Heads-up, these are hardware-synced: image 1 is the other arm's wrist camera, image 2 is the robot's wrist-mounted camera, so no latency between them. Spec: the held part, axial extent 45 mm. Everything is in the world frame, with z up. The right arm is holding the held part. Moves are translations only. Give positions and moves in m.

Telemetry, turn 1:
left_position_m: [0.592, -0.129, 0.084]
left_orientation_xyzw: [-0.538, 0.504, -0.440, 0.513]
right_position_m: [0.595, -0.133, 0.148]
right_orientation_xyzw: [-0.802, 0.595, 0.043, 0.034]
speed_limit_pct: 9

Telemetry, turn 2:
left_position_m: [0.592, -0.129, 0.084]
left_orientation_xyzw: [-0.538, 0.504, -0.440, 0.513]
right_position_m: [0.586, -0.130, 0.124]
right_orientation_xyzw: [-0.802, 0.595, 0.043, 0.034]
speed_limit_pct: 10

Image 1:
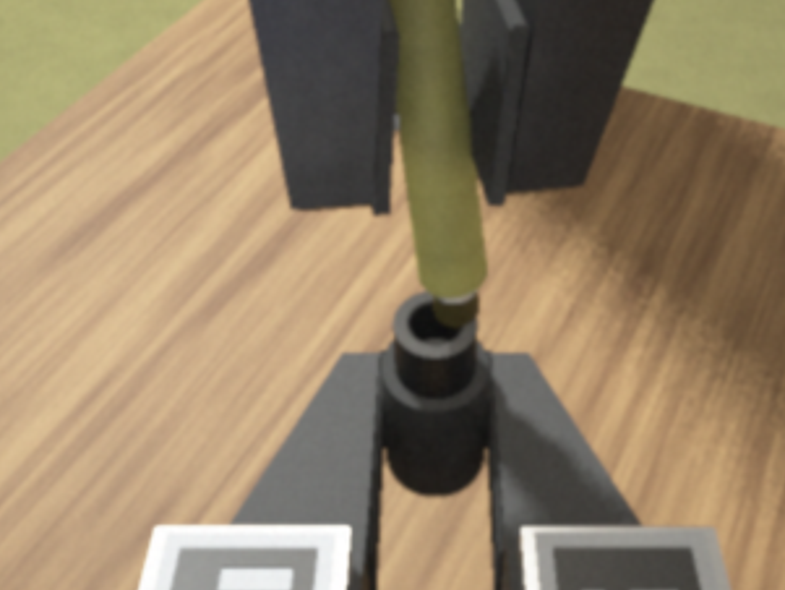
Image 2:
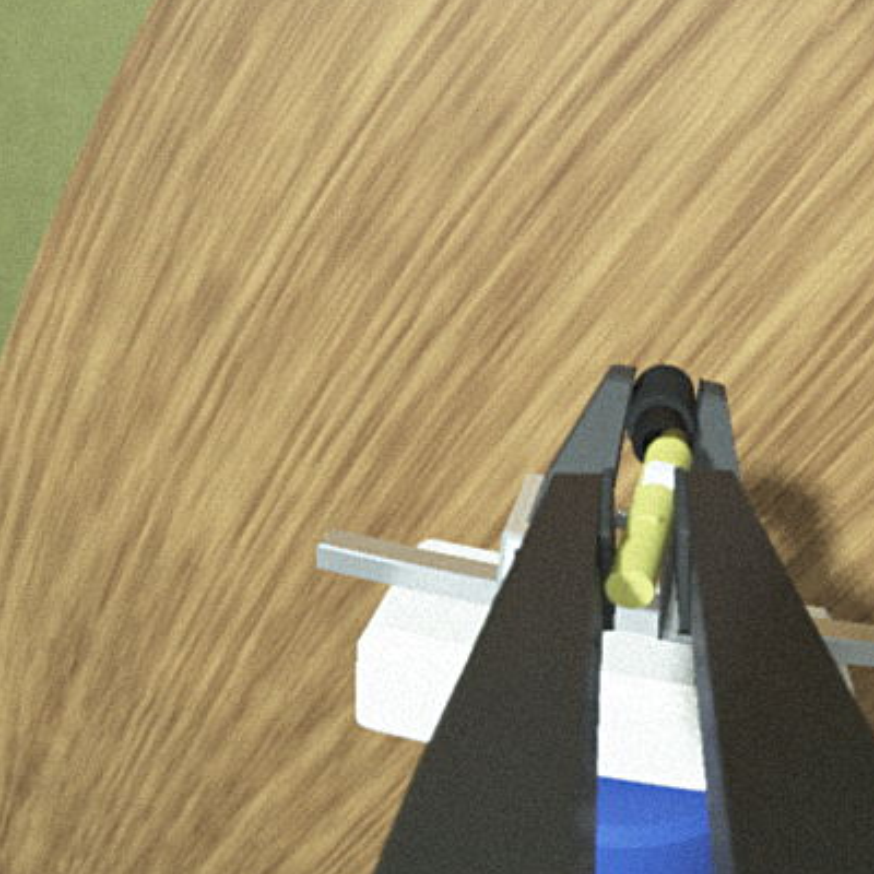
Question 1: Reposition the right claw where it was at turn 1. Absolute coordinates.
[0.595, -0.133, 0.148]
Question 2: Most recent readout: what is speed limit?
10%
